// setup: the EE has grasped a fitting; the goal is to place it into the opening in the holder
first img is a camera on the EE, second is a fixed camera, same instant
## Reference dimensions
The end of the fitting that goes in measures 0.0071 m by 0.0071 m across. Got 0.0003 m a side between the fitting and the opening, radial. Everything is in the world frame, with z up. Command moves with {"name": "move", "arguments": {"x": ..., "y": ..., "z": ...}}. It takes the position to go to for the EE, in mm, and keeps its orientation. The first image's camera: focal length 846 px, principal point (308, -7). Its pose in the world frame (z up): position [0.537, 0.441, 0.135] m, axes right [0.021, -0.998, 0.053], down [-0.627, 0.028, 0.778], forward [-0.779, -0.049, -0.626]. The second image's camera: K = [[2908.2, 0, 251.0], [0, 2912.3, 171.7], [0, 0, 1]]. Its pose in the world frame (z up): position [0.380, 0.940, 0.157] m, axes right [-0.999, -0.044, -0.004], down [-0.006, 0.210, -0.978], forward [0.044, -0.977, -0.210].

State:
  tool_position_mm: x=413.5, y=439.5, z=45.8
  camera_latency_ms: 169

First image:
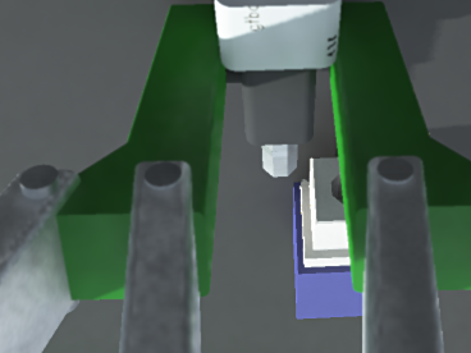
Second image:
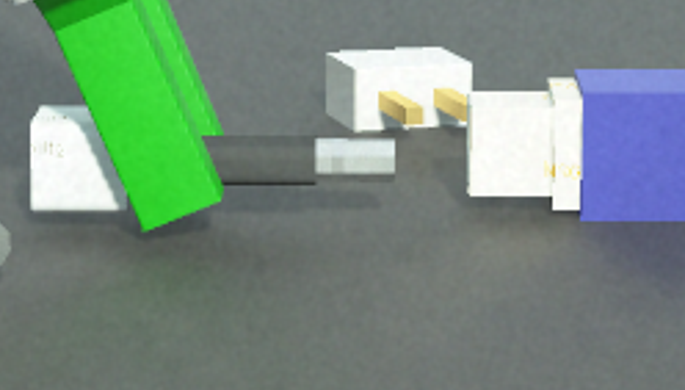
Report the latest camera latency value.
169 ms
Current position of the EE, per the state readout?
x=413.5, y=439.5, z=45.8
